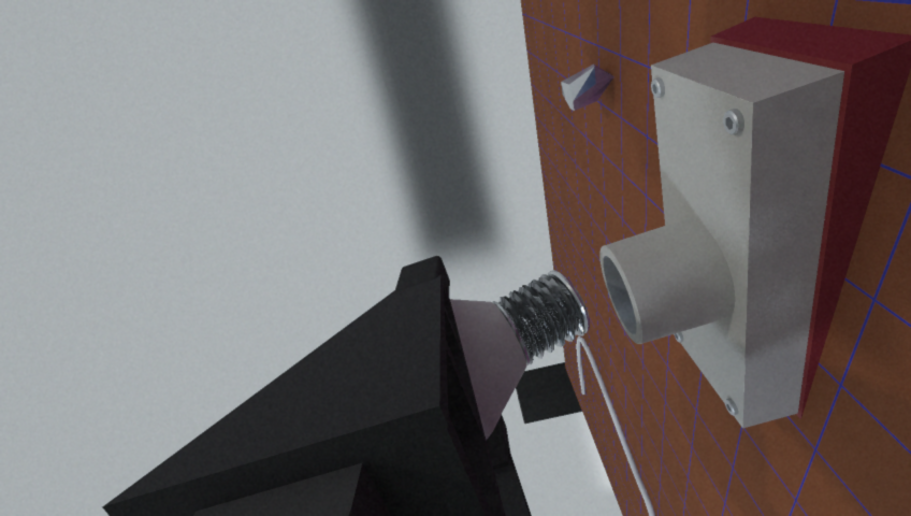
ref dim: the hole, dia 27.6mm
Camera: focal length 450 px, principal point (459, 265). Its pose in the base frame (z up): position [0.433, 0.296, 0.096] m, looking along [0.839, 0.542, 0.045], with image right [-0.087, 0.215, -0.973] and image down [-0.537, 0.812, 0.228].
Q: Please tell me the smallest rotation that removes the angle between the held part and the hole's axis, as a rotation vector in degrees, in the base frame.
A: [-1, 17, -2]

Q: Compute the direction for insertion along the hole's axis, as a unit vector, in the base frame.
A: [0.00, -0.11, -0.99]

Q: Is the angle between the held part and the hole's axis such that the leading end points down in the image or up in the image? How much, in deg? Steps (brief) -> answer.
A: Leading end at (569, 300)
30 mm back along its center line: (496, 340)
If it were straight, that would be at (489, 325)
The difference has a component of 15.8 px down in the image
At about 2.85 px/mm, that's 15.8 / 2.85 = 5.5 mm
Its back end leans asin(5.5 / 30) = 11° that way, so its leading end points up in the image
So: up, 11°

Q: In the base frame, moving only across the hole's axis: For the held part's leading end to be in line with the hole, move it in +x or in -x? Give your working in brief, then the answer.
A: Move down in the image ≈ 3.2 mm, along [-0.66, 0.74, -0.08]
Move away from the camera ≈ -9.1 mm, along [0.75, 0.66, -0.07]
x: 3.2 × -0.66 + -9.1 × 0.75 = -8.9 mm
So: -x

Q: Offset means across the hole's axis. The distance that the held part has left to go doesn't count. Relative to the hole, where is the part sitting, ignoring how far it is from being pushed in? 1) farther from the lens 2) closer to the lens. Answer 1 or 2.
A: 1

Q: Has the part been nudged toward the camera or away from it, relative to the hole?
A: Away from it

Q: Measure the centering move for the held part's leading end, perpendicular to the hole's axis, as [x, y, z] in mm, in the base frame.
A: [-8.9, -3.6, 0.4]

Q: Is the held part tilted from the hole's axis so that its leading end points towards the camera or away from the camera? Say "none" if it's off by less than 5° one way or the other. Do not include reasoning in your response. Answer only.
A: away

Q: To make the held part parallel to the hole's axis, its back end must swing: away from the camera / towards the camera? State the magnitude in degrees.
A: away, 14°

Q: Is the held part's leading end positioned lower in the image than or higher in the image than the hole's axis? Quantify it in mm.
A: higher, 3.2 mm

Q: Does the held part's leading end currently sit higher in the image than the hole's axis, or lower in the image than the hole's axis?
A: higher

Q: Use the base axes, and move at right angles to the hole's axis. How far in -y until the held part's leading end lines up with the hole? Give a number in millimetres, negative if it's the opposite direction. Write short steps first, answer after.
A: Move down in the image ≈ 3.2 mm, along [-0.66, 0.74, -0.08]
Move away from the camera ≈ -9.1 mm, along [0.75, 0.66, -0.07]
y: 3.2 × 0.74 + -9.1 × 0.66 = -3.6 mm
So: +3.6

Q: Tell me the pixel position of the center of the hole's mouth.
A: (618, 294)

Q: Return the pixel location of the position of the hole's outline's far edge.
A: (611, 296)

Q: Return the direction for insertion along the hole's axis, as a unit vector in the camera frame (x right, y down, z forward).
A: [0.94, -0.31, -0.10]

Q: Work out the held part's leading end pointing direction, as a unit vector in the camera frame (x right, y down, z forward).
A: [0.88, -0.45, 0.16]

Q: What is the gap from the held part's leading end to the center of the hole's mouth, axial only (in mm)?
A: 15.0 mm

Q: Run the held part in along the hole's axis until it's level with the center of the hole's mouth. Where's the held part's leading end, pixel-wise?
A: (610, 287)

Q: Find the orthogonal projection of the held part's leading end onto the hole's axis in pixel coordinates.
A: (575, 308)
